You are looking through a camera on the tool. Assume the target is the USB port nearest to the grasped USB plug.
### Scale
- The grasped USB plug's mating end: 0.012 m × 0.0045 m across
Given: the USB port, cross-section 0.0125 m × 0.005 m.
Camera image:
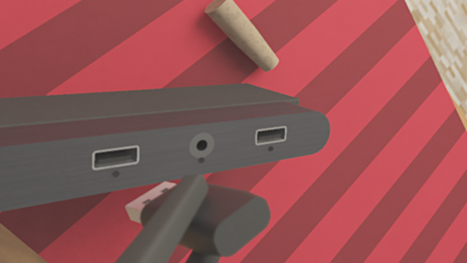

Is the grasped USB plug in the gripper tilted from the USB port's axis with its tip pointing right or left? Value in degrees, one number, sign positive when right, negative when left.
-8.7

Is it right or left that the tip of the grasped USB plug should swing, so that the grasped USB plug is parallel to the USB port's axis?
right

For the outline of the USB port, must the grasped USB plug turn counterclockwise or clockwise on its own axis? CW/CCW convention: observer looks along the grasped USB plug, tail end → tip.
clockwise

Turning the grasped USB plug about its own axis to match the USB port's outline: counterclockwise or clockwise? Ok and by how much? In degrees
clockwise, 20.4 deg

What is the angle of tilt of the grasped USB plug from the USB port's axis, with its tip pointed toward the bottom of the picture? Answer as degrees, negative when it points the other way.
7.3

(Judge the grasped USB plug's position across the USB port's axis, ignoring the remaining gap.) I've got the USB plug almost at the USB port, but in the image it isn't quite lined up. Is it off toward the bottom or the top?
bottom

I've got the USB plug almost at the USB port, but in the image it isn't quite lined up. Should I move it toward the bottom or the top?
top

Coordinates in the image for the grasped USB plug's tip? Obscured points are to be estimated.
(148, 200)

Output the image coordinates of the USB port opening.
(116, 157)

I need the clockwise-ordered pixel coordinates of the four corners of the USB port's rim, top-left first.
(94, 152), (137, 147), (137, 162), (93, 168)

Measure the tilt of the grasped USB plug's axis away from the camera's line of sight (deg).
28.5 deg

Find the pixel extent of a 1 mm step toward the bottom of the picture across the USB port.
3.0

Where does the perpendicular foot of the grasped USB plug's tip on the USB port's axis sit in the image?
(149, 185)
